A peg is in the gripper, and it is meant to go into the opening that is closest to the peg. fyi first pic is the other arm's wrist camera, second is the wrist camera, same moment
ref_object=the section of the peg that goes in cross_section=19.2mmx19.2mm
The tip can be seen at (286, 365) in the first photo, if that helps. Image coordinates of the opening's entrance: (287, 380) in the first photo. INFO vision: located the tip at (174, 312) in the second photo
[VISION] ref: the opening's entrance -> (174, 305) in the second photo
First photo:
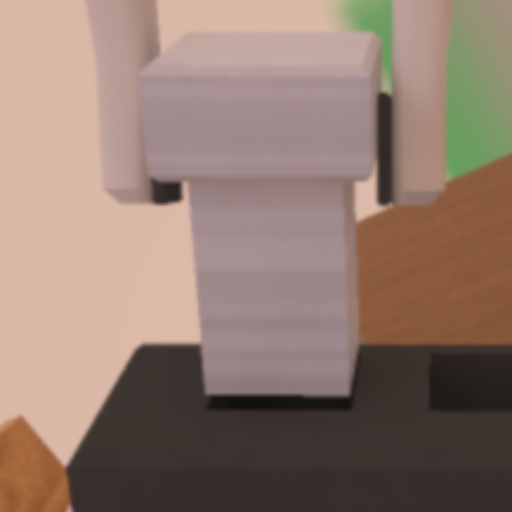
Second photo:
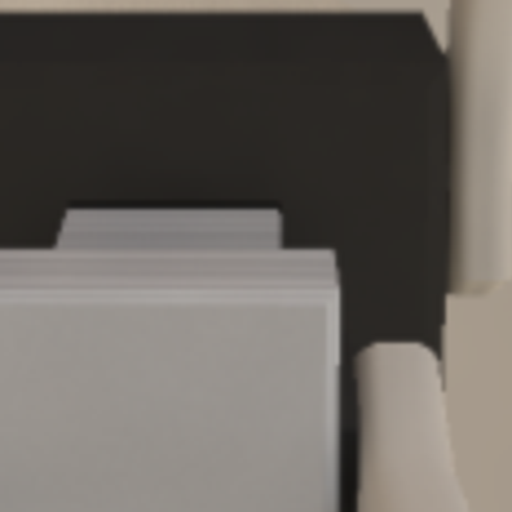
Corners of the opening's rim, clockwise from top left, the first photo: (228, 352), (361, 352), (351, 410), (205, 410)
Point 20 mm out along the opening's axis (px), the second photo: (167, 369)
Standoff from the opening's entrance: 2.3 mm
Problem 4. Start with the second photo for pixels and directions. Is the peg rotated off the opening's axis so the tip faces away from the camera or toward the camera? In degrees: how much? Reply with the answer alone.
0°
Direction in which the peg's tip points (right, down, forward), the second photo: [0.01, -0.18, 0.98]
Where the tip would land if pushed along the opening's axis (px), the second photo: (174, 305)
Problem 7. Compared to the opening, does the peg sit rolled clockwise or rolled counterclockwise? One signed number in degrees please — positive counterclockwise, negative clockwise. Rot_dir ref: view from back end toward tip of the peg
0
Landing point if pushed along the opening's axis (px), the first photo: (287, 380)
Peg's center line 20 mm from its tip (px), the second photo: (166, 376)
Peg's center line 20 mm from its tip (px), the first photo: (278, 228)
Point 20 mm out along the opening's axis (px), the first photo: (279, 244)
